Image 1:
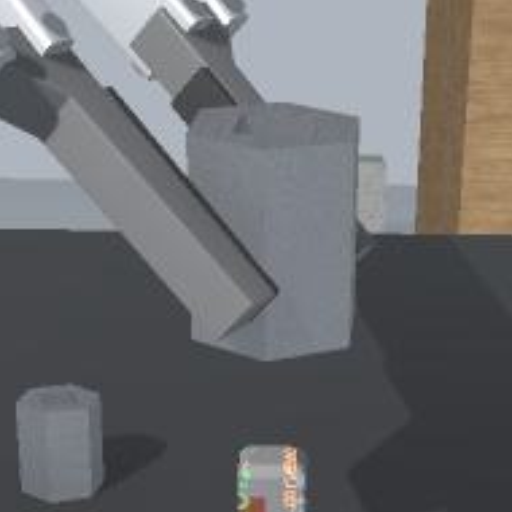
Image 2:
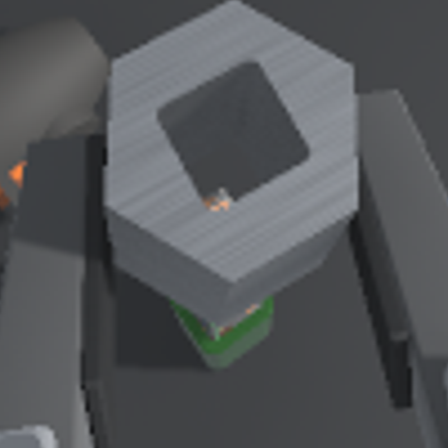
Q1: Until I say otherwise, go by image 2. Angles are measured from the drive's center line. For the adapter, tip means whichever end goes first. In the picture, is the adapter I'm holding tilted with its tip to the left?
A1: Yes
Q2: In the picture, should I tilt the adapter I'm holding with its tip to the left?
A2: No
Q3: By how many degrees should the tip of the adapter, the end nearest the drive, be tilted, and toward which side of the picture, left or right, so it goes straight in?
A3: 4° to the right
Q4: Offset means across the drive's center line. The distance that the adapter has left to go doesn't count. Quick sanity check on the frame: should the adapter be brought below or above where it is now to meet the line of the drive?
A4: Below
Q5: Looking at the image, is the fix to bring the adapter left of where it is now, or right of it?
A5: The fix is to bring it left.
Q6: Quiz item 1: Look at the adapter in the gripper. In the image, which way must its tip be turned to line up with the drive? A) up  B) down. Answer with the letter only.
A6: A
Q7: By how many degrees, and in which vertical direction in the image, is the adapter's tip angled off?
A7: 2° down
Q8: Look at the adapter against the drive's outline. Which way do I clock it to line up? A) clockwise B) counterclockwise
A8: B
